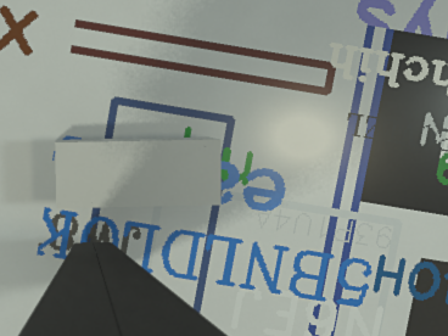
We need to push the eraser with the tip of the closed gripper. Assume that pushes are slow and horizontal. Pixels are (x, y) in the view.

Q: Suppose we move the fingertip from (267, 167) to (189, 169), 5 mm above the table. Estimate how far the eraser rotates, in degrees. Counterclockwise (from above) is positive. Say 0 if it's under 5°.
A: 0

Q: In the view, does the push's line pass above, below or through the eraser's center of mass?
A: Through it

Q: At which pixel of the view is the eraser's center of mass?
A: (135, 171)
